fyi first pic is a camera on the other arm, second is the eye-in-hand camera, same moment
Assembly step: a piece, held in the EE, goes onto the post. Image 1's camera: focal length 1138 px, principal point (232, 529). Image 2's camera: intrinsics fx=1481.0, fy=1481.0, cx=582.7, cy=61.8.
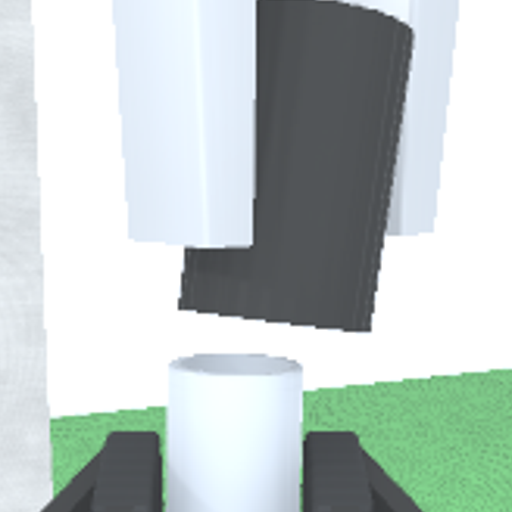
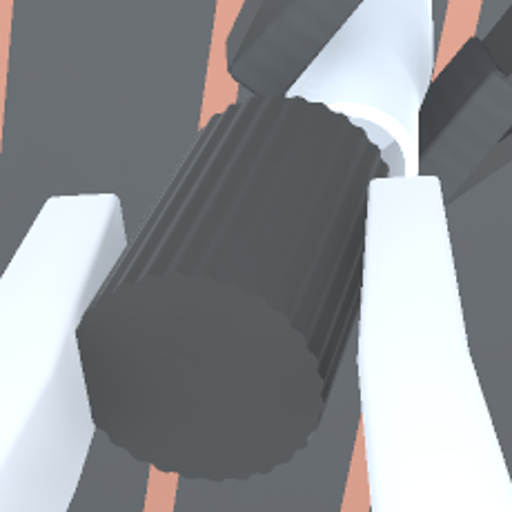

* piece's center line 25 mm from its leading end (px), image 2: (214, 343)

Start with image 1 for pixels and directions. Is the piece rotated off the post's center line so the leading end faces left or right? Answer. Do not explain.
left

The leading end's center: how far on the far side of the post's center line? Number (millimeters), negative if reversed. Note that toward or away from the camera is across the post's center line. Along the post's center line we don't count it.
3.5

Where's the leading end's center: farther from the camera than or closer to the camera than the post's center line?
farther
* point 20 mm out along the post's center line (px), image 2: (336, 278)
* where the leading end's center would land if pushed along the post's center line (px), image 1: (272, 358)
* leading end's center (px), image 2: (289, 187)
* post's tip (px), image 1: (235, 363)
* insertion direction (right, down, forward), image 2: [-0.10, -0.42, 0.90]
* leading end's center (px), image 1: (273, 321)
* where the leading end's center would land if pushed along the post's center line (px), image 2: (293, 168)
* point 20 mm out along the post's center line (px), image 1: (238, 163)
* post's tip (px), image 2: (346, 168)
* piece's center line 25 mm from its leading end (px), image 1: (306, 75)

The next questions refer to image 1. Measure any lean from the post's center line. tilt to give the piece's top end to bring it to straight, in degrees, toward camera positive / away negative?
+7°

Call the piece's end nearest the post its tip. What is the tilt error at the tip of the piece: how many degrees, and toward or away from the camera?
7° toward the camera
